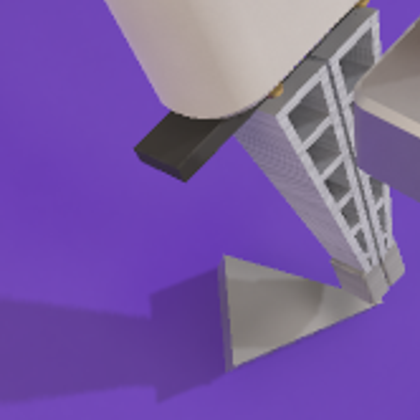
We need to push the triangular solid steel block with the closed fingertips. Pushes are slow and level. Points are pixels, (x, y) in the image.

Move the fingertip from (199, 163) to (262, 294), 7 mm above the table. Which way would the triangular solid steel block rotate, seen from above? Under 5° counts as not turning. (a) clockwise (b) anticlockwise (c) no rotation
b
